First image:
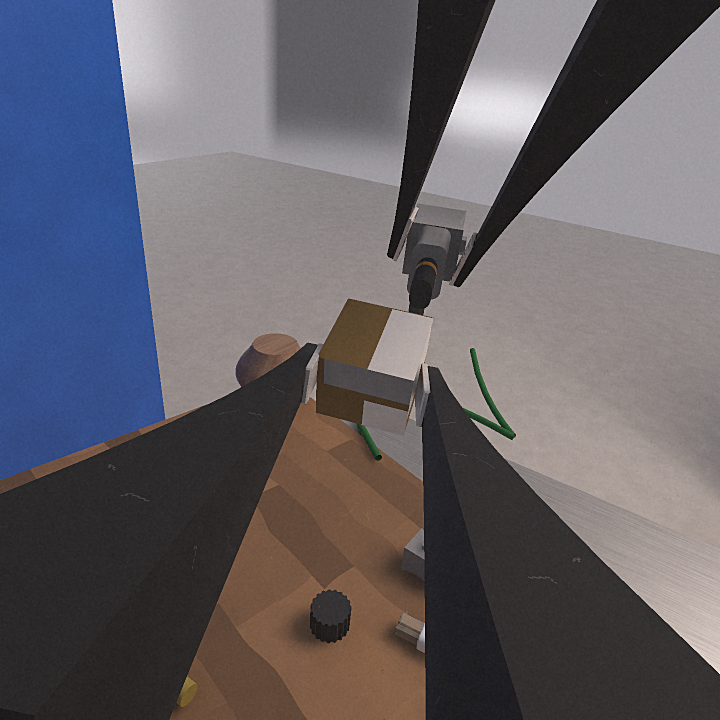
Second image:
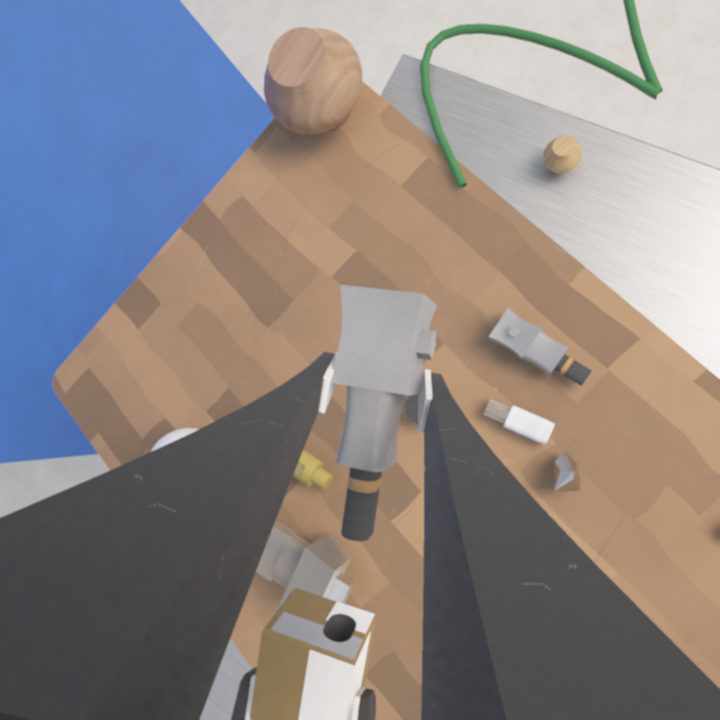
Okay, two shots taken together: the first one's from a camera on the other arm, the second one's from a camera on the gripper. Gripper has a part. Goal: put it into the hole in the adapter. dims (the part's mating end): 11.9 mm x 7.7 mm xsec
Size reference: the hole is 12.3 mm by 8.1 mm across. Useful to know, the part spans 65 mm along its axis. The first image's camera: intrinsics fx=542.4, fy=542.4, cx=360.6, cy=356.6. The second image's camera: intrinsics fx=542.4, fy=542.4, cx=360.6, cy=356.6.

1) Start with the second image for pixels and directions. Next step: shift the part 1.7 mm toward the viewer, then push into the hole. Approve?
Not yet. Swing the part's back end 9.0° toward the viewer, pivoting on its tip. Then make that move, and guide it straight in.

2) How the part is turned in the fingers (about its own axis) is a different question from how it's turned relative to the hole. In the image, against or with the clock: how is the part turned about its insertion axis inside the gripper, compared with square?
with the clock

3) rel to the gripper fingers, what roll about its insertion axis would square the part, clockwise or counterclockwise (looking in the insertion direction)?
counterclockwise
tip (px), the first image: (420, 294)
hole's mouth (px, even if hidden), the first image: (403, 337)
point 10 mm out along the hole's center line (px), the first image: (410, 319)
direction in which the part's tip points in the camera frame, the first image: [-0.21, 0.52, -0.83]
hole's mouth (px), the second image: (340, 627)
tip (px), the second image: (357, 534)
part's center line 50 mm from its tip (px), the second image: (383, 352)
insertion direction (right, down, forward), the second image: [-0.16, 0.97, 0.16]
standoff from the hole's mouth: 27.2 mm
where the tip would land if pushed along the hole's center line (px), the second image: (341, 623)
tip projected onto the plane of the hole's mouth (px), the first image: (403, 342)

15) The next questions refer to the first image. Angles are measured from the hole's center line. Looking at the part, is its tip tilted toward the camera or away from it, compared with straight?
toward

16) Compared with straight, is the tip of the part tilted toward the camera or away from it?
The tip is tilted 8.9° toward the camera.
